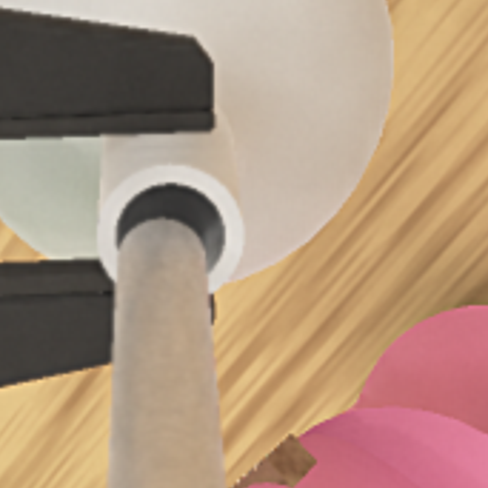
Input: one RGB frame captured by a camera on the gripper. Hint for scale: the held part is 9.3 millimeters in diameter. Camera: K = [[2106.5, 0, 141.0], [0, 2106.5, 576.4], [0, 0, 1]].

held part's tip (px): (161, 262)
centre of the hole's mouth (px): (170, 236)
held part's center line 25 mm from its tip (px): (163, 339)
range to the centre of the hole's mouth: 22.3 cm
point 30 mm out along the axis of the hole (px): (173, 344)
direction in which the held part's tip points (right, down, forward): [0.00, -0.42, 0.91]
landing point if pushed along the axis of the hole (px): (161, 256)

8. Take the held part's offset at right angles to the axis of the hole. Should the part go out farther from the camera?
No

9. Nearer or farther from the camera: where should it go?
nearer

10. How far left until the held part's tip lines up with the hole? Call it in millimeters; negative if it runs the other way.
-1.0

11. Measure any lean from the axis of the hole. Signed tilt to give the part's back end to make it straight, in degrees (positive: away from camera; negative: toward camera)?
+3.3°

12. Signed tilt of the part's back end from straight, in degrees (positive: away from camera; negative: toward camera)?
-3.3°
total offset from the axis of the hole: 2.4 mm
